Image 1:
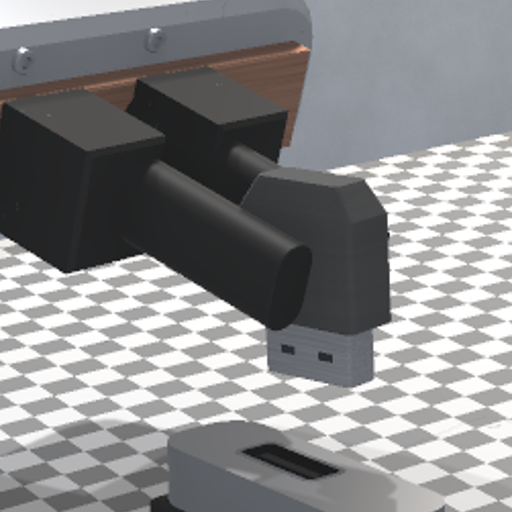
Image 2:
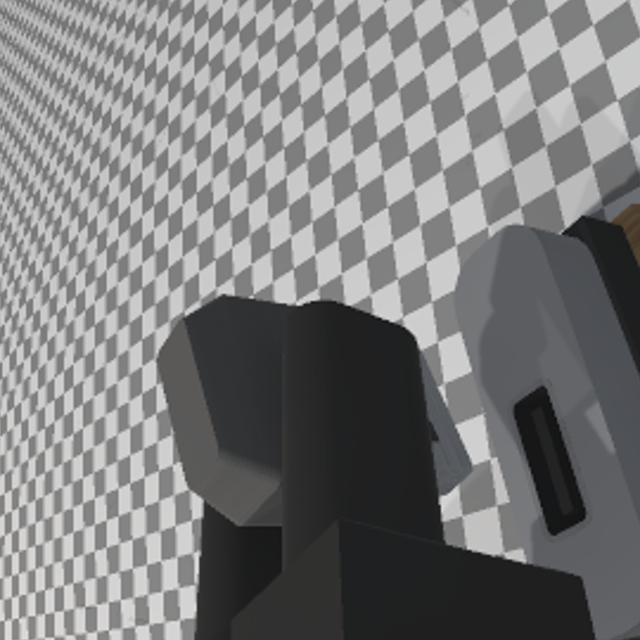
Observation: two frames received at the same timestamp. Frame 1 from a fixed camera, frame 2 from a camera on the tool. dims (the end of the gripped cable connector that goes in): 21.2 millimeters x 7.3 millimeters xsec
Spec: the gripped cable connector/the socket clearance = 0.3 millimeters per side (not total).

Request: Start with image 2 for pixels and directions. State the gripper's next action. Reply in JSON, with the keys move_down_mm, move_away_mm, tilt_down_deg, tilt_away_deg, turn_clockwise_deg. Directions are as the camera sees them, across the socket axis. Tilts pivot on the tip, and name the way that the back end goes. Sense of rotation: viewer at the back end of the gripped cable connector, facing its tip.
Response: {"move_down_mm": 5.1, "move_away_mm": -5.0, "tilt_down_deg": -1, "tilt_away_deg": 2, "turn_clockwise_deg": 10}
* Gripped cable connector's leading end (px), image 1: (320, 375)
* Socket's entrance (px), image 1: (290, 461)
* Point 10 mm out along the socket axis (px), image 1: (289, 411)
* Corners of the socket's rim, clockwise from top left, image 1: (238, 451), (271, 442), (342, 471), (309, 480)
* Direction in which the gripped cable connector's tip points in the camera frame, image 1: [0.00, 0.96, 0.29]
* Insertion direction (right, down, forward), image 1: [-0.04, 0.96, 0.29]
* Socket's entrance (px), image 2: (548, 460)
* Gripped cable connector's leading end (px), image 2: (432, 420)
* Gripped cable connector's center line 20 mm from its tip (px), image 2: (313, 412)
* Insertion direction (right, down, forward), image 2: [0.84, 0.21, 0.50]
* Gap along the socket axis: 19 mm
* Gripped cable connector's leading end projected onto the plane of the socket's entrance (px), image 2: (525, 425)
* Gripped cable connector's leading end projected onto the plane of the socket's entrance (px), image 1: (321, 467)
